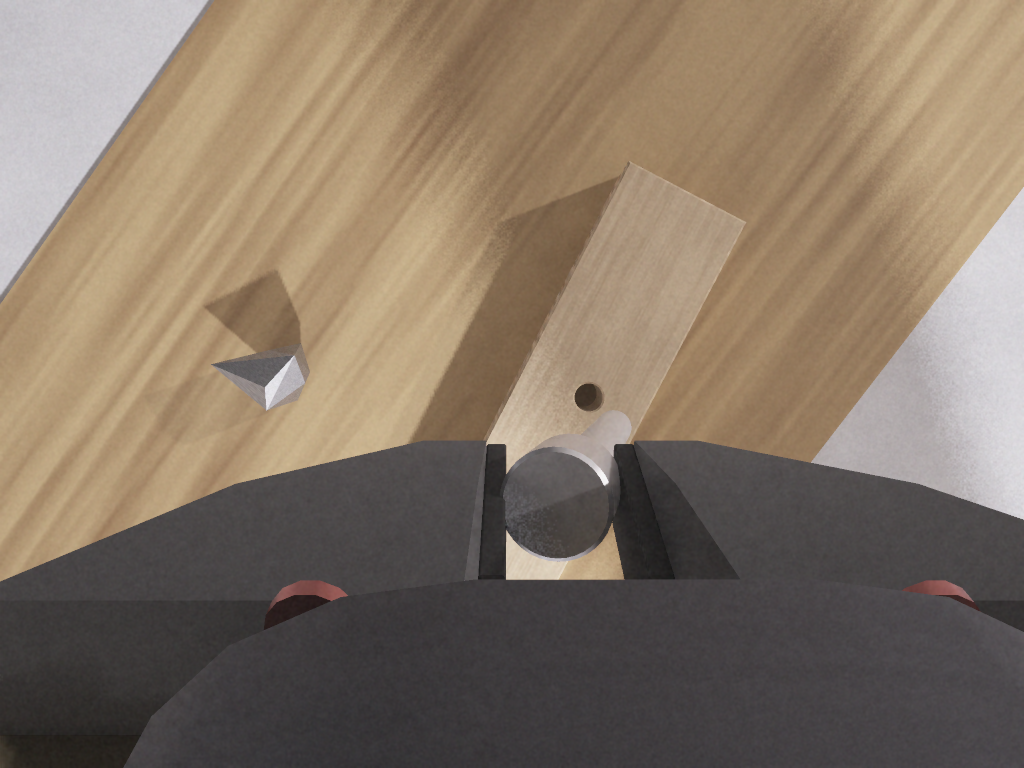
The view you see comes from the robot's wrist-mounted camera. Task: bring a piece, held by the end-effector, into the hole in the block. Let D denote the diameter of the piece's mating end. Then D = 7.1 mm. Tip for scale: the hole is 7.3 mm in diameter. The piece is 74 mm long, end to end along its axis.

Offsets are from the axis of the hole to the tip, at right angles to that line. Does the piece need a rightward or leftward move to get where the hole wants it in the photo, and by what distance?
Leftward, 1 mm
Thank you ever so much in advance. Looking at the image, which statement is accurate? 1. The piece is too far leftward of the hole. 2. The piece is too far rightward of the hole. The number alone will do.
2
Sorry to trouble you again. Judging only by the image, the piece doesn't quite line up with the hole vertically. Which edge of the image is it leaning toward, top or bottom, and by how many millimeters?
Bottom, 3 mm
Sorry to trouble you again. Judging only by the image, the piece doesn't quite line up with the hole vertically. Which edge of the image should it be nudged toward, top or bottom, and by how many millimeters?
Top, 3 mm
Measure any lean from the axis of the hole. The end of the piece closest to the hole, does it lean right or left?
It leans right.
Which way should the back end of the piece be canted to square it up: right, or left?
It should be canted right.
